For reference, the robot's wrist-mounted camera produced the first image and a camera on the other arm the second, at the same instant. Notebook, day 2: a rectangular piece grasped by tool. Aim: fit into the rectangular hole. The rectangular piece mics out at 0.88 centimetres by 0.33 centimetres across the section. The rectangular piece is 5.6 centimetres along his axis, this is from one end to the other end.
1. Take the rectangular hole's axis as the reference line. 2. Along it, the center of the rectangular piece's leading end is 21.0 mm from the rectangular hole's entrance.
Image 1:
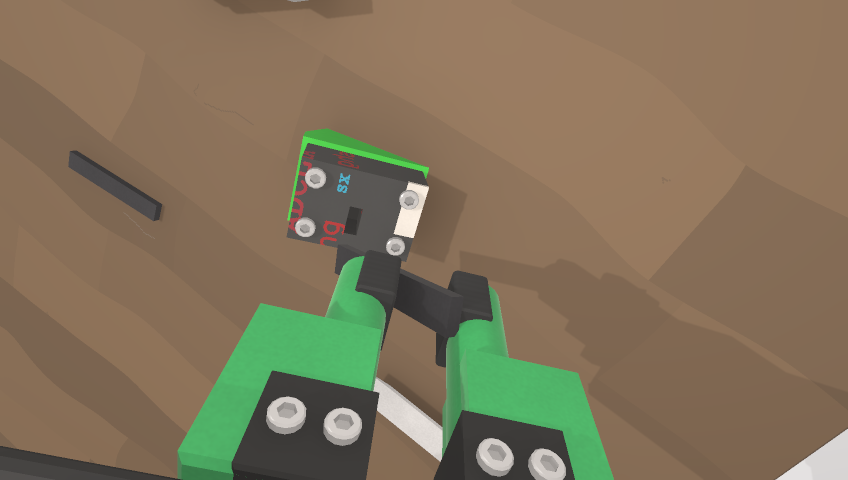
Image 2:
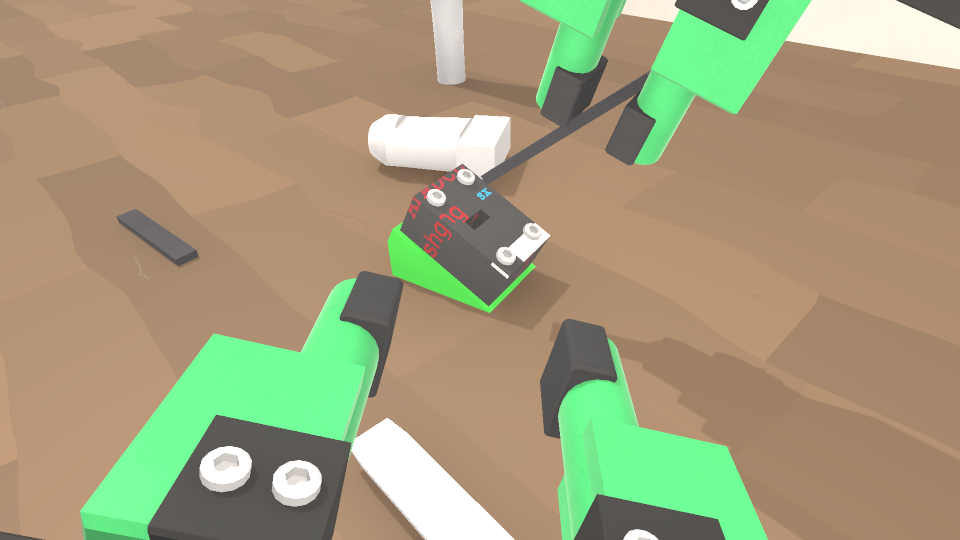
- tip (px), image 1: (341,258)
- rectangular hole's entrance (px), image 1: (353,221)
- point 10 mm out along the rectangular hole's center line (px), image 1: (352,233)
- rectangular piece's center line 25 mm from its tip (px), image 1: (381,279)
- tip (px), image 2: (488,177)
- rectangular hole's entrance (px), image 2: (477,219)
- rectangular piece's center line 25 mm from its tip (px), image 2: (554,136)
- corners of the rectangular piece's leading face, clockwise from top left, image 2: (480,176), (490,169), (495,178), (486,185)
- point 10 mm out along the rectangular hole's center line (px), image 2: (488,200)
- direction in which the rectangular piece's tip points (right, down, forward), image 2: [-0.77, 0.40, 0.49]
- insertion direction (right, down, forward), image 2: [-0.36, 0.58, 0.73]
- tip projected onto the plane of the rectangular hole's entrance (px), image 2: (465,220)
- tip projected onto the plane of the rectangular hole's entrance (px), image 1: (343,230)
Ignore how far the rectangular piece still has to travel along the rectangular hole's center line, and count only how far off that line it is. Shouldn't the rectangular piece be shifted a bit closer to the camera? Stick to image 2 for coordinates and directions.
No
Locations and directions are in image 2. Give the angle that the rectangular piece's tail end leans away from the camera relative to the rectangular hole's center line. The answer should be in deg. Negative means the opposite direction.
12
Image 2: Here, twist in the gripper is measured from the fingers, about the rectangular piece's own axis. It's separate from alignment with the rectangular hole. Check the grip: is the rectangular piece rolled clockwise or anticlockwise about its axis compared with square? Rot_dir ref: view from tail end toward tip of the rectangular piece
anticlockwise
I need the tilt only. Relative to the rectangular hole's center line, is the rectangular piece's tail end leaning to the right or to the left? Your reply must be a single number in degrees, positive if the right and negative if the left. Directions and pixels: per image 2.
28
